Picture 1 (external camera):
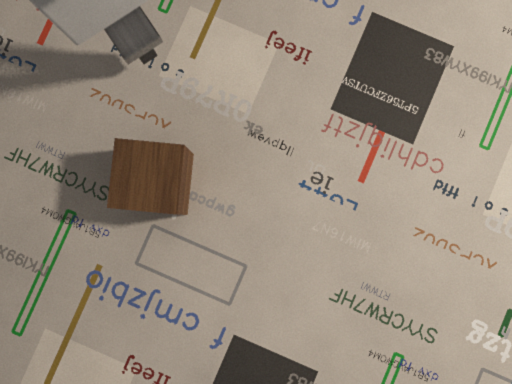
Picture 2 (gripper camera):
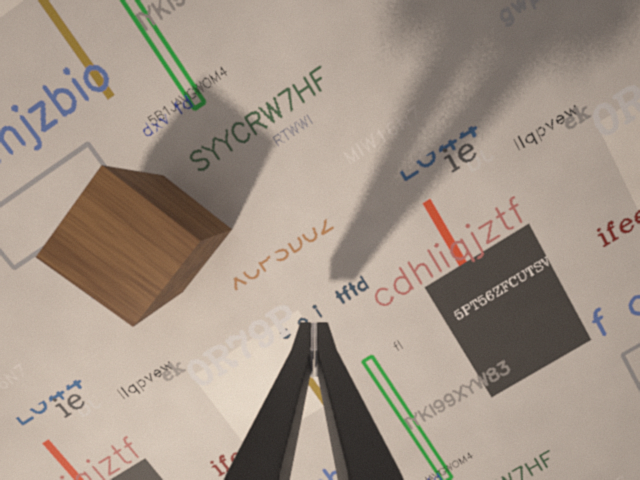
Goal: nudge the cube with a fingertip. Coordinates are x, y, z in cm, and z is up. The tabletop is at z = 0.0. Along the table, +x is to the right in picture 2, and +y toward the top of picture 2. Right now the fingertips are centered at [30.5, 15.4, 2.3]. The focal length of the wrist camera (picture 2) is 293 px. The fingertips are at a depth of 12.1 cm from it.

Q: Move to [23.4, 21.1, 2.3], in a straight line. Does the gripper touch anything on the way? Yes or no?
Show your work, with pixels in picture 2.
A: Path of the gripper's tip: [314, 333] to [129, 195]
Height above the table: 2.3 cm to 2.3 cm
After 4.7 cm, a finger hits the cube at [183, 260].
Answer: Yes

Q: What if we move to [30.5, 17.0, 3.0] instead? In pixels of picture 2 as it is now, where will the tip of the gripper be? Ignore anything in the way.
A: [313, 302]
